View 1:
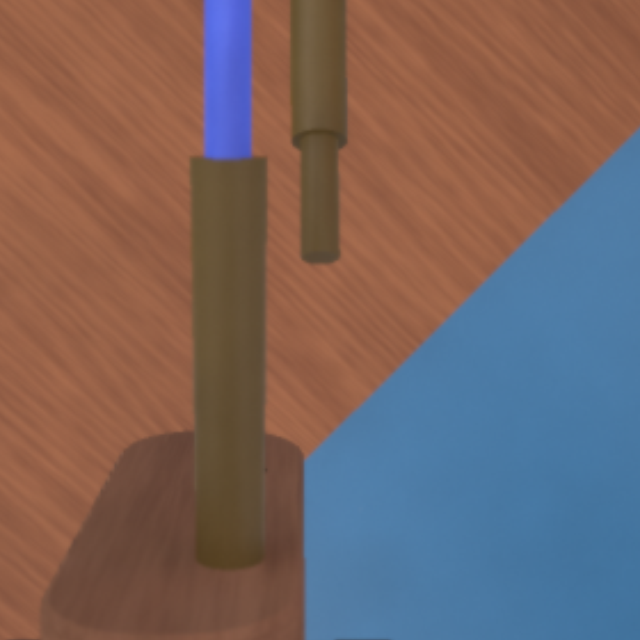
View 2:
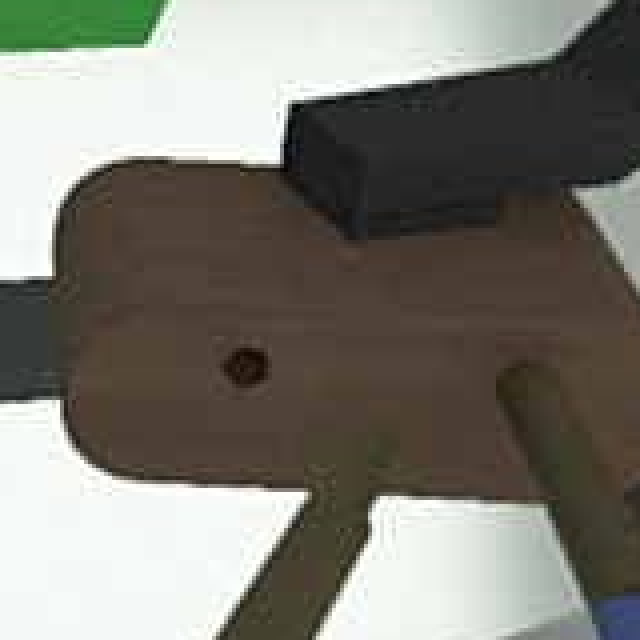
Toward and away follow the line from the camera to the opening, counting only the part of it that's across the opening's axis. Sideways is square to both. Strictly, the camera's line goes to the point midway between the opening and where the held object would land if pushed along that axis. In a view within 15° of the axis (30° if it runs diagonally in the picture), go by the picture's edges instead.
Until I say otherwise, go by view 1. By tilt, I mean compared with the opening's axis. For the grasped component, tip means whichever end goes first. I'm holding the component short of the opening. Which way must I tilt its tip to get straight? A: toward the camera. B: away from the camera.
B
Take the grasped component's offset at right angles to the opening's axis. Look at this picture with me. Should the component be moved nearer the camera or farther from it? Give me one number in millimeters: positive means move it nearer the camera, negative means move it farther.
-7 mm
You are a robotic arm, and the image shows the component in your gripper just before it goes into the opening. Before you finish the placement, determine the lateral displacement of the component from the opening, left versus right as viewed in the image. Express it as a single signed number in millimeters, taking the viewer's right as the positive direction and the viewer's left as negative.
+7 mm
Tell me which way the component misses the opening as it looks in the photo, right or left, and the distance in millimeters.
Right, 7 millimeters
